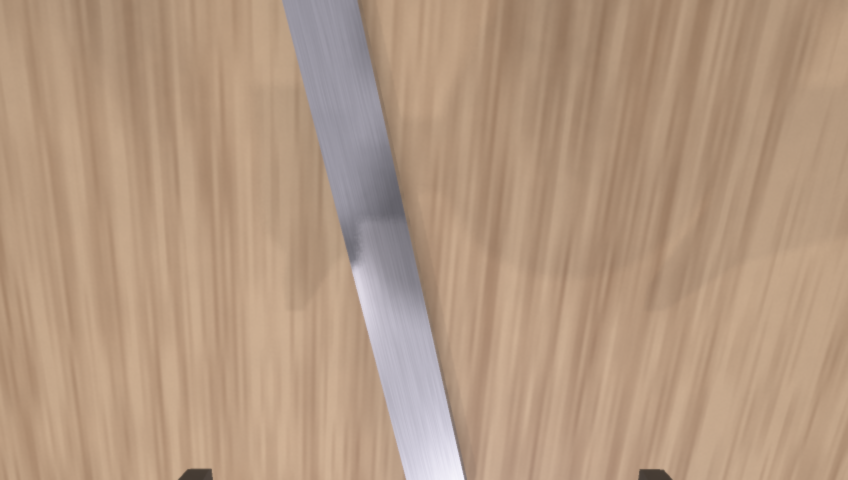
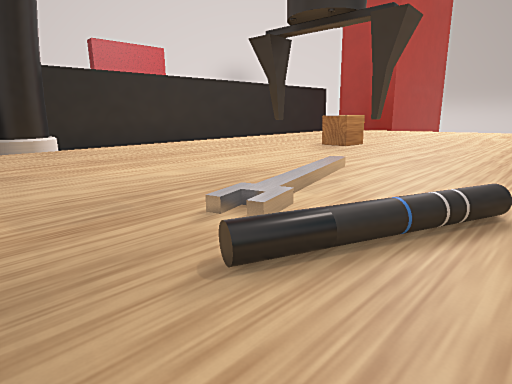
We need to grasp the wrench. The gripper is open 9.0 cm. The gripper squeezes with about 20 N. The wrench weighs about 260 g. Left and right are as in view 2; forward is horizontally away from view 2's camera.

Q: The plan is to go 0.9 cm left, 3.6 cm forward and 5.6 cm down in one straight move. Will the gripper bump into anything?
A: Yes
